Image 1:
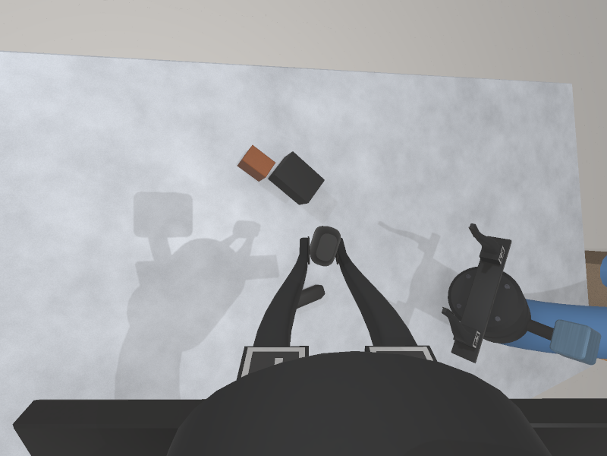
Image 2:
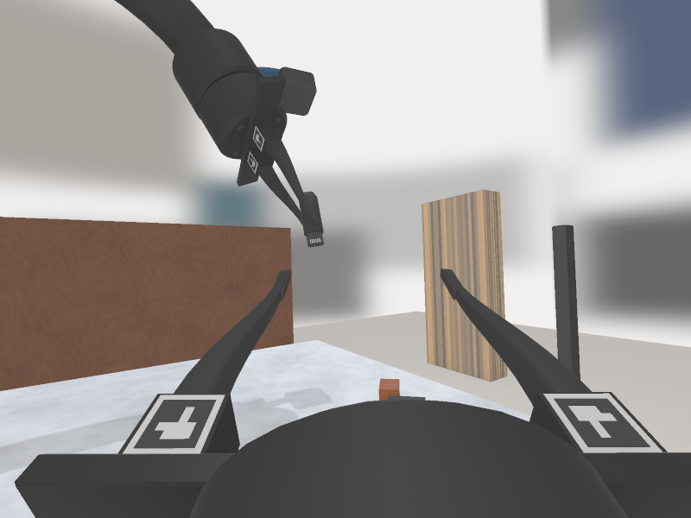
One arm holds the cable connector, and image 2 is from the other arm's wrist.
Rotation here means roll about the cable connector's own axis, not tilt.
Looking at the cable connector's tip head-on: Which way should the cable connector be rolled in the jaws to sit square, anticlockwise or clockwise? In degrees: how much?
Clockwise, 18.4 degrees

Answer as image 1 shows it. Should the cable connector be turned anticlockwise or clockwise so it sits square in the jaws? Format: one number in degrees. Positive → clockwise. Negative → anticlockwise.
-18.4

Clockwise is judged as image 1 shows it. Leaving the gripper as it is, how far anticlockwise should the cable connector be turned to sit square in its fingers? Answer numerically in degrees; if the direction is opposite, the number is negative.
18.4

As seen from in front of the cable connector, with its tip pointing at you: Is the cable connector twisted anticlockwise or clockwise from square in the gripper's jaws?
Anticlockwise
